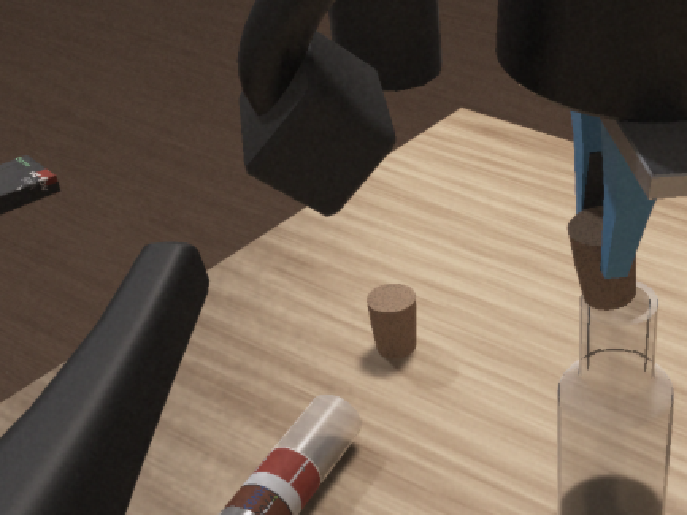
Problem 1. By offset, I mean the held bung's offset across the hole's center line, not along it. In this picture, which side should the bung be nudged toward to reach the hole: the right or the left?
It should be nudged toward the right.
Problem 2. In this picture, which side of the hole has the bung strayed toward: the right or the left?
It has strayed toward the left.
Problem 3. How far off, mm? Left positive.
3 mm
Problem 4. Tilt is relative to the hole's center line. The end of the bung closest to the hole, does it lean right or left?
It leans right.
